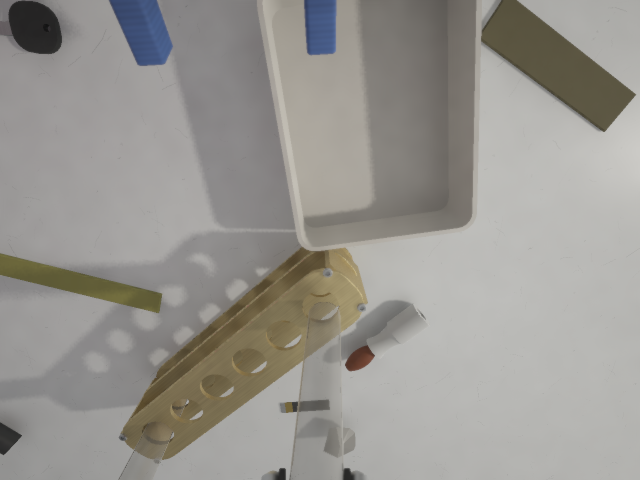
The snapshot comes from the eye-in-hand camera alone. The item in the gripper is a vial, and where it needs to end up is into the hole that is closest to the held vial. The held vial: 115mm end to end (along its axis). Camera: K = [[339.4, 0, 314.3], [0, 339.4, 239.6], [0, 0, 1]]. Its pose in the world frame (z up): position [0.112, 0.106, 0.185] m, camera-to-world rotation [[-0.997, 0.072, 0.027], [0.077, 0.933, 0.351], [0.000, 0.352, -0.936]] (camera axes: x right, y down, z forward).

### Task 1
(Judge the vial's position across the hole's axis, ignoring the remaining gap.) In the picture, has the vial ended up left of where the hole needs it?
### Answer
No

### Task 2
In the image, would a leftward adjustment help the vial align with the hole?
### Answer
Yes

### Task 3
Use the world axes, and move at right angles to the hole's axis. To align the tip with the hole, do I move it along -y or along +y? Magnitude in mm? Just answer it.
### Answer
-y, 4 mm

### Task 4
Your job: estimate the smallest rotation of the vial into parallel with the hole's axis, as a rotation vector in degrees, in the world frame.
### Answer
[3, -3, 0]

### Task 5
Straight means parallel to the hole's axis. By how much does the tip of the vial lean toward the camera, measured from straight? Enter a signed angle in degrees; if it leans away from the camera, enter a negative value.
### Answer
3°

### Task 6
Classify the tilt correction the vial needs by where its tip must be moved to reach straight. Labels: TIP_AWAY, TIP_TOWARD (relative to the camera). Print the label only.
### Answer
TIP_AWAY

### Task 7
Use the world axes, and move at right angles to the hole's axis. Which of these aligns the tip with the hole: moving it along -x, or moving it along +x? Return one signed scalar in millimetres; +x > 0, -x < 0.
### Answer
2

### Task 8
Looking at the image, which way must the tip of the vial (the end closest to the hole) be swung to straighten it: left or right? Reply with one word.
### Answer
left

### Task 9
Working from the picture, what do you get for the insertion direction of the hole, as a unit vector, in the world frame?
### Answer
[0.00, 0.00, -1.00]

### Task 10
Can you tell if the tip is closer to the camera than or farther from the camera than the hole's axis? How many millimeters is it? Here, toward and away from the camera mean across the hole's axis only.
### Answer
Farther, 4 mm

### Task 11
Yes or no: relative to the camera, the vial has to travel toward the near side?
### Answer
Yes

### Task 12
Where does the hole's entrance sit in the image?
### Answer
(320, 307)

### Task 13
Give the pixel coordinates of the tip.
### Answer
(324, 313)

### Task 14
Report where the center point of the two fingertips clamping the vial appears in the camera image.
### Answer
(314, 478)

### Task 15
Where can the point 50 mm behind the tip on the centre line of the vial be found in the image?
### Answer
(321, 385)

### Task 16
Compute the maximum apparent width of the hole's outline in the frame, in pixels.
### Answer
37 px

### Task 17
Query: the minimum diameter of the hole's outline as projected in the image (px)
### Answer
32 px

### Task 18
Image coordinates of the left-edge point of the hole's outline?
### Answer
(302, 307)

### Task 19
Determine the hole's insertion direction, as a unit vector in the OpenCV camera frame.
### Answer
[0.00, -0.35, 0.94]

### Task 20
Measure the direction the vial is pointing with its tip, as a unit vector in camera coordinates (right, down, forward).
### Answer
[0.05, -0.40, 0.91]

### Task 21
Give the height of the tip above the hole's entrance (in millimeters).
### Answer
1 mm

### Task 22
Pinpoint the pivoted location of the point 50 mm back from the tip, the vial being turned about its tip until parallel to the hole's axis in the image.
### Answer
(327, 380)

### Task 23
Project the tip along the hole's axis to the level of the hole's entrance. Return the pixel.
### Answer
(324, 312)
